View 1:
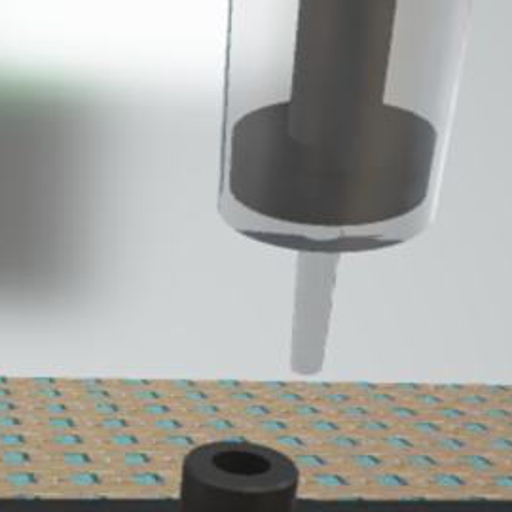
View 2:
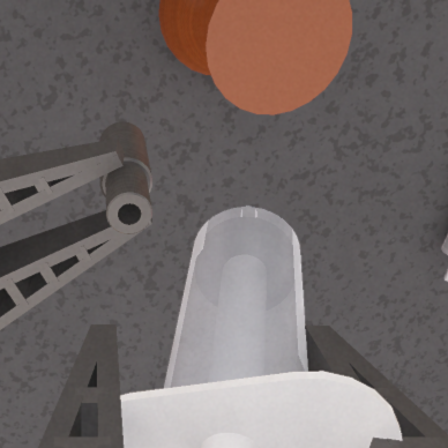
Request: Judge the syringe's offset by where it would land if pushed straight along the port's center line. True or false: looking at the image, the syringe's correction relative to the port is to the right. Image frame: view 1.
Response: False
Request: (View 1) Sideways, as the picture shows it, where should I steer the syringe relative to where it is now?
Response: Further left
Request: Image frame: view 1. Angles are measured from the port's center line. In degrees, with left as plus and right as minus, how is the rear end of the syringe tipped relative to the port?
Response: +1.9°
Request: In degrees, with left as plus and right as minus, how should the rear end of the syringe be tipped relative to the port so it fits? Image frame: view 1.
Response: -1.9°
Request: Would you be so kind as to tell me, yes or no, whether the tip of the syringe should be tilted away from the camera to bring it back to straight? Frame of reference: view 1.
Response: No
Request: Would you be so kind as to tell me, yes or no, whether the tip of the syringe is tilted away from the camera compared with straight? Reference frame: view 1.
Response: Yes
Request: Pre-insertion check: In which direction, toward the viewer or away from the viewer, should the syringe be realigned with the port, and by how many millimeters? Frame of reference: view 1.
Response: Toward the viewer, 29.5 mm
